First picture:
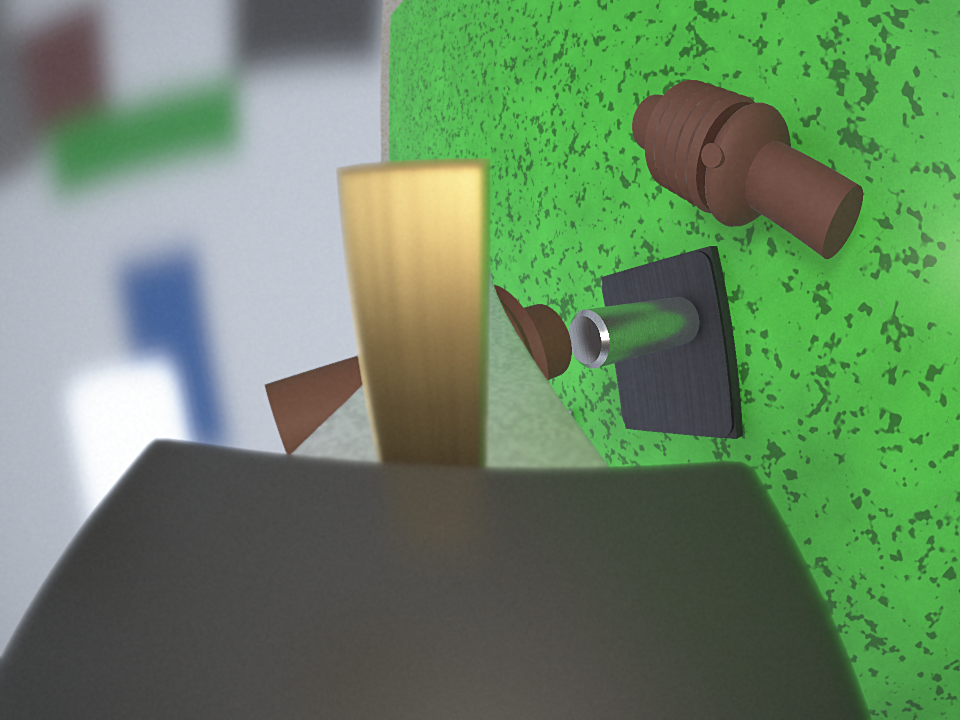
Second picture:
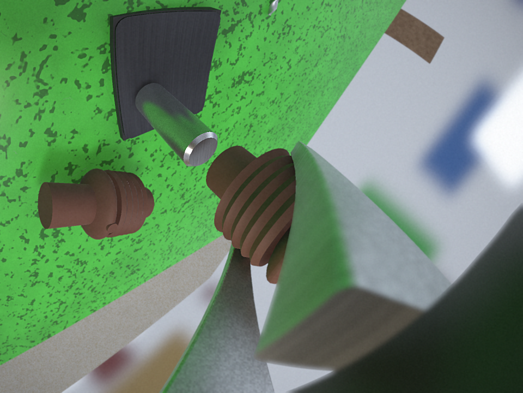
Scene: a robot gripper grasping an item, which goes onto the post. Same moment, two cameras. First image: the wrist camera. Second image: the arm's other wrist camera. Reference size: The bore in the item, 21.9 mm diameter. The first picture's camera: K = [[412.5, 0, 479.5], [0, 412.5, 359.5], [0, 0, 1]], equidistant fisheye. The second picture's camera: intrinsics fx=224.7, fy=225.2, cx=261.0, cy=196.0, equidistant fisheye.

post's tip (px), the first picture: (584, 340)
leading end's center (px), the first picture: (546, 340)
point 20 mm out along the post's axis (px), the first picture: (540, 349)
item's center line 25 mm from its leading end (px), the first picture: (486, 360)
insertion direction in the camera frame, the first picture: [0.87, -0.18, 0.46]
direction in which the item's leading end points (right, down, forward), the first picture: [0.84, -0.28, 0.47]
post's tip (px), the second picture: (203, 152)
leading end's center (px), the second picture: (226, 168)
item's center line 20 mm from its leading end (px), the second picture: (255, 193)
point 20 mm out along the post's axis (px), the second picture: (229, 177)
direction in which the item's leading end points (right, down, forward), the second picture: [-0.71, -0.61, 0.35]
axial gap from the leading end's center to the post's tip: 13.4 mm
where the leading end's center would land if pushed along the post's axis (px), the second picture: (210, 152)
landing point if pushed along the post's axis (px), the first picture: (574, 335)
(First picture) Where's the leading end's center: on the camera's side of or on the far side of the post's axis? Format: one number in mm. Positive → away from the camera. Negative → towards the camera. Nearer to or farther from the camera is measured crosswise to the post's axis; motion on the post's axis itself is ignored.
+4.6
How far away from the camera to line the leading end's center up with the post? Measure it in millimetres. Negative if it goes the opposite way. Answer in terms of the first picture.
-4.6
